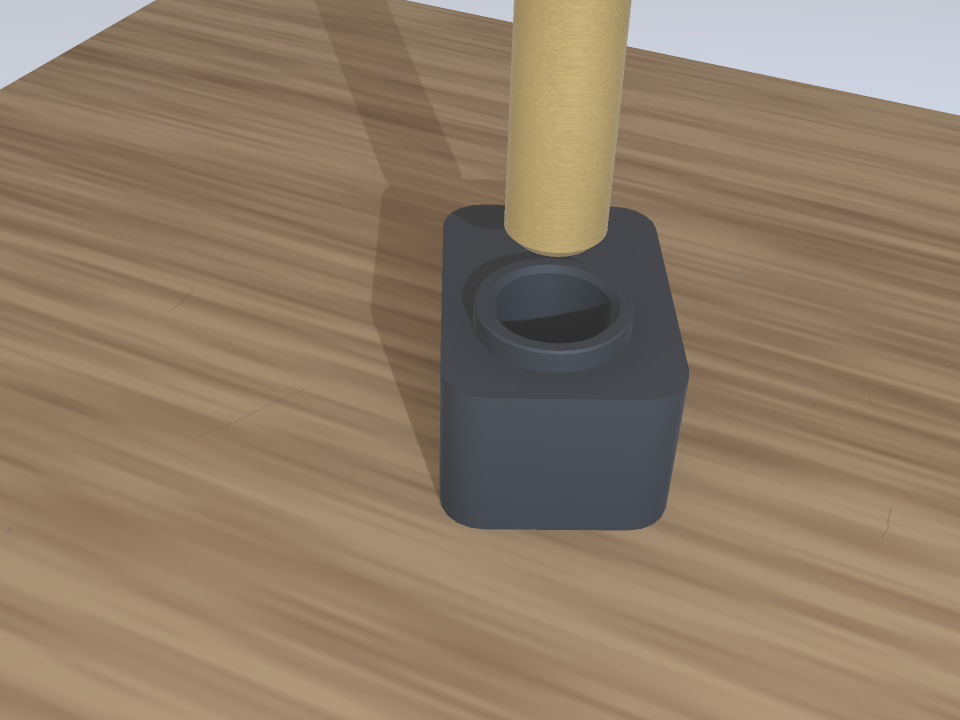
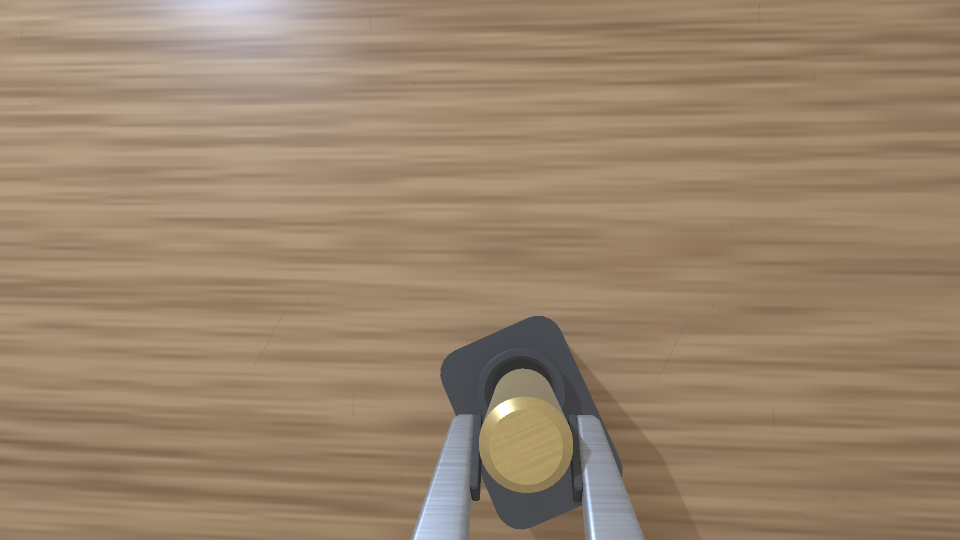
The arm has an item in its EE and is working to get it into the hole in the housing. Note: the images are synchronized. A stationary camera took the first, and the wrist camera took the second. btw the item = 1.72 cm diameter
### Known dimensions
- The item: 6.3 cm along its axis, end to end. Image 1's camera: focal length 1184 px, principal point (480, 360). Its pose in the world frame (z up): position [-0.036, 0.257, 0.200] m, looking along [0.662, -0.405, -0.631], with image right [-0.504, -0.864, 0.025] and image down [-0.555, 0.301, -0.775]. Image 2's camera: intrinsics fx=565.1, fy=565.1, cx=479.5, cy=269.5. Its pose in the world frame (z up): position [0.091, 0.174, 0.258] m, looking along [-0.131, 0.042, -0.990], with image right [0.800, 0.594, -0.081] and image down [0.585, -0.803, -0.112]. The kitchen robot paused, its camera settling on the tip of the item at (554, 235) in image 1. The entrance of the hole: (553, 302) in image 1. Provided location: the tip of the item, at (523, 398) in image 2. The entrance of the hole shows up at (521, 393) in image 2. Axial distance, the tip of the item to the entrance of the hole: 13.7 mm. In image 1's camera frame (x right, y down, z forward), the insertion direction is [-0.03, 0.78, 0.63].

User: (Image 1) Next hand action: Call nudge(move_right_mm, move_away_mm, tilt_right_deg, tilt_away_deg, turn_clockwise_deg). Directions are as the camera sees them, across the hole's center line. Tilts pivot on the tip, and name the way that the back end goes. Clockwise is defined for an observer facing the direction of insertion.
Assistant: nudge(0.7, -0.2, 0, -2, 0)
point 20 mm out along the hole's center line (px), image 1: (561, 204)
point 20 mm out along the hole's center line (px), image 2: (520, 400)
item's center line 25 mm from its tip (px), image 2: (524, 412)
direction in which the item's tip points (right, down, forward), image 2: [0.07, 0.09, 0.99]
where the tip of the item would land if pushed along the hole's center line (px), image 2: (523, 393)
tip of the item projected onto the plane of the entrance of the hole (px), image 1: (549, 301)
